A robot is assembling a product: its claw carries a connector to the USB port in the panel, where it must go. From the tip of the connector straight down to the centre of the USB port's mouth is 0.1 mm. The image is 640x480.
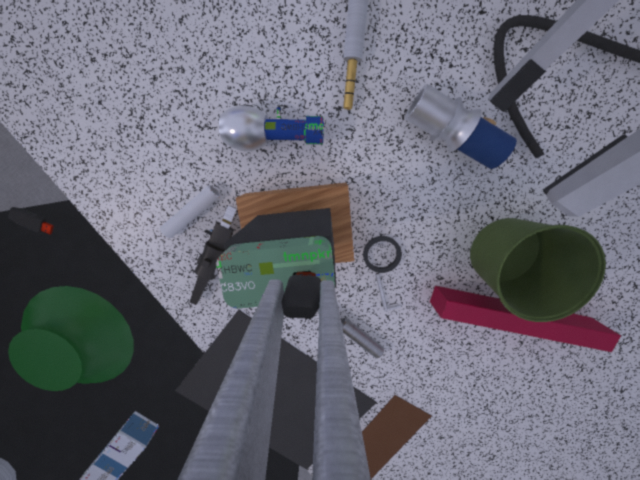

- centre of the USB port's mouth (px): (302, 274)
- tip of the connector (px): (306, 274)
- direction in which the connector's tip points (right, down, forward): [0.03, -0.27, 0.96]
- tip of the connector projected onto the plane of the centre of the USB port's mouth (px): (306, 274)
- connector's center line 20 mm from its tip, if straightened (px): (302, 296)
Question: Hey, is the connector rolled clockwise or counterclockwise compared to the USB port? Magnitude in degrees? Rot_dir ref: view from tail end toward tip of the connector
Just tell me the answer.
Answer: 9° clockwise
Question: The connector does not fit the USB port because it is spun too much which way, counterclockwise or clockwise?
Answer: clockwise
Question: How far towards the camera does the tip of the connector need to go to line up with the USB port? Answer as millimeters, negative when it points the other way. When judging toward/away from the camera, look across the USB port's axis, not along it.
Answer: -0.4
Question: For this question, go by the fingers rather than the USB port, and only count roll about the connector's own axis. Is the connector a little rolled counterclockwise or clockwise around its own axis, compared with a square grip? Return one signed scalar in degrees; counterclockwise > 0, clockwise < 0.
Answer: -3
